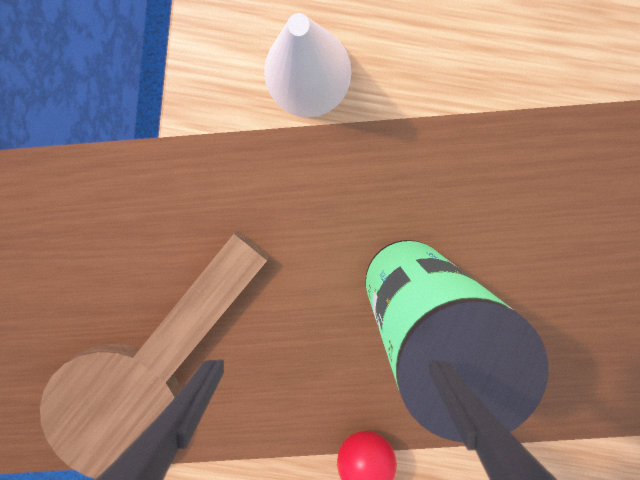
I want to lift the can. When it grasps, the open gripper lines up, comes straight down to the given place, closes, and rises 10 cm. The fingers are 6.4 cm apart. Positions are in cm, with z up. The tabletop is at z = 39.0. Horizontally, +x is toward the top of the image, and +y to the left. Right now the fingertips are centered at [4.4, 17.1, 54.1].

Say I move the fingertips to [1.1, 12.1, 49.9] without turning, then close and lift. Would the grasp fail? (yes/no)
yes

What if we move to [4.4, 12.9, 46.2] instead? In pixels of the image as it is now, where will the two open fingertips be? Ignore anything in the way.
[346, 295] and [478, 295]

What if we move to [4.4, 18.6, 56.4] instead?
[147, 402] and [389, 403]
